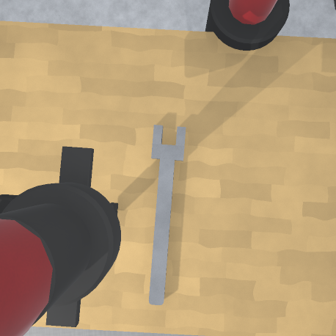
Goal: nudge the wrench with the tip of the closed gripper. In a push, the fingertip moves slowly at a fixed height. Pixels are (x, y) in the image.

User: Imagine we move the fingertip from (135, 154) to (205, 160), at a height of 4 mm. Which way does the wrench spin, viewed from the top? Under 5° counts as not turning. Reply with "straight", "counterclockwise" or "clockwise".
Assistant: clockwise
